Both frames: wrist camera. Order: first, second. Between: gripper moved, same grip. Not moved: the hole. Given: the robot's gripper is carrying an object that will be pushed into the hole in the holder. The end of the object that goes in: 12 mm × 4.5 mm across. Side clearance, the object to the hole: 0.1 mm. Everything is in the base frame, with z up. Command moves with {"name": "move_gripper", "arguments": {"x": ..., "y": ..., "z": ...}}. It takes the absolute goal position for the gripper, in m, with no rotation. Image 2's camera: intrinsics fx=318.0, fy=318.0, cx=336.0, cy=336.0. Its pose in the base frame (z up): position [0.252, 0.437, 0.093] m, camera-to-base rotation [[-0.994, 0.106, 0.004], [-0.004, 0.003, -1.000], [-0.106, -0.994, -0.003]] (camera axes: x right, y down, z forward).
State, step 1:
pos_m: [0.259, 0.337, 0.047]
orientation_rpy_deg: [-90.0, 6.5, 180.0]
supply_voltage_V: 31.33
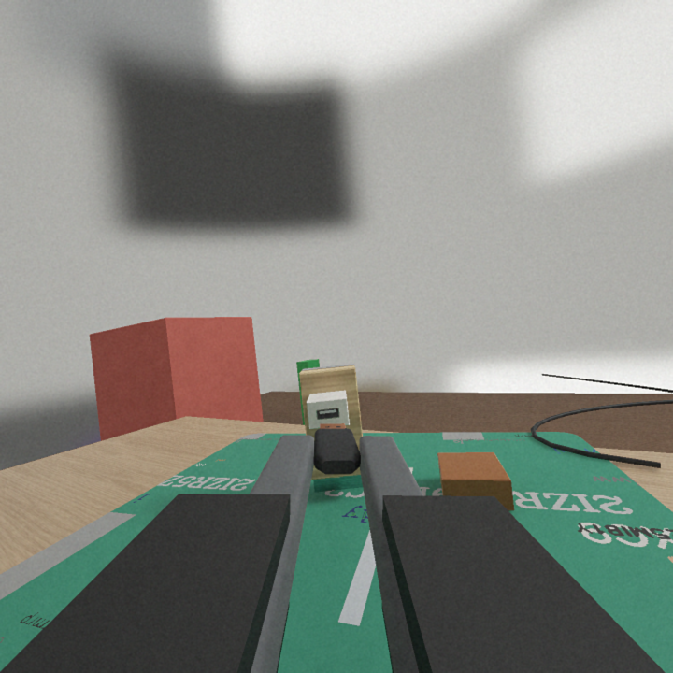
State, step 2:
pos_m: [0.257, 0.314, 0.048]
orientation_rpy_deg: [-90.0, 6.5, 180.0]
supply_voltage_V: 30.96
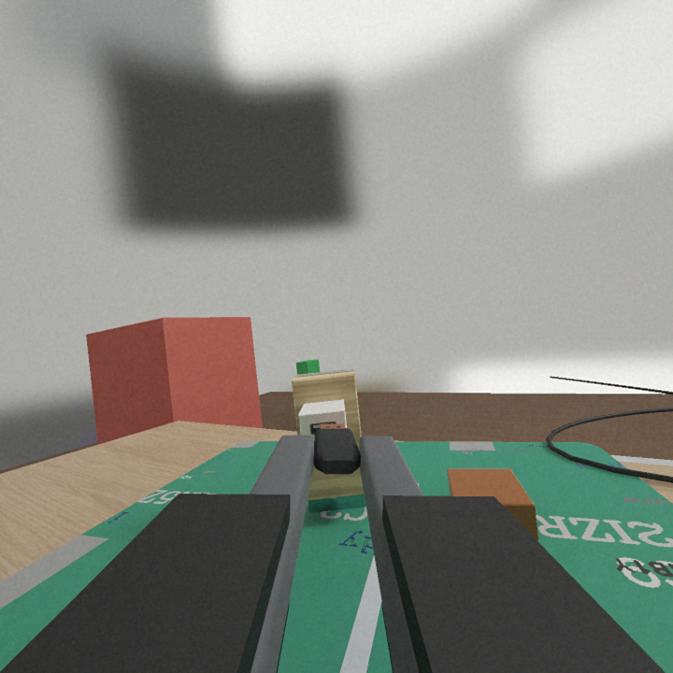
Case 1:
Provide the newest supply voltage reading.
30.96 V

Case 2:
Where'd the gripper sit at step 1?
[0.259, 0.337, 0.047]

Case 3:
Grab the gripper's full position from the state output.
[0.257, 0.314, 0.048]

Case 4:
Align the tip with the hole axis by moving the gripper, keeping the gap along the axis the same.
{"name": "move_gripper", "arguments": {"x": 0.262, "y": 0.314, "z": 0.048}}
